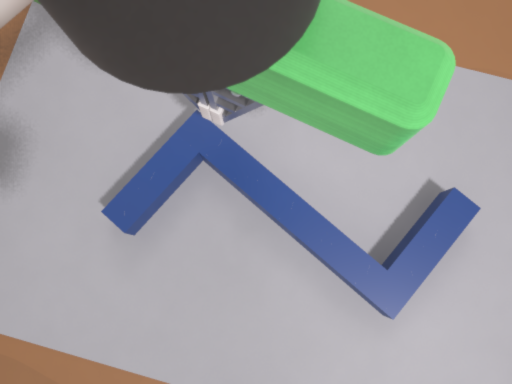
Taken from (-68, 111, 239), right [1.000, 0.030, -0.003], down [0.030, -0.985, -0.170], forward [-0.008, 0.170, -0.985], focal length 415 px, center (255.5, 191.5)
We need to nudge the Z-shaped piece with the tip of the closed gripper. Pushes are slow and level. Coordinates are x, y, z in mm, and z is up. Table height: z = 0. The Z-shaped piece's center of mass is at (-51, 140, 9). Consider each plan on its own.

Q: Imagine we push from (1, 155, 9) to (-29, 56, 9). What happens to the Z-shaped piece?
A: It slides, and turns clockwise by about 35° (seen from above).

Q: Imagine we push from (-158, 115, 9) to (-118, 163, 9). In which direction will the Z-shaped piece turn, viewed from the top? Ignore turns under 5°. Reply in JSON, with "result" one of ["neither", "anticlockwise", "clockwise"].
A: {"result": "clockwise"}

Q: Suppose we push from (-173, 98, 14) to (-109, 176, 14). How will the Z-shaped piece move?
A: It slides, and turns clockwise by about 25° (seen from above).

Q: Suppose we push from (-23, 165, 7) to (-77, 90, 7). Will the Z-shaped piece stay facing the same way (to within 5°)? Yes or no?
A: No
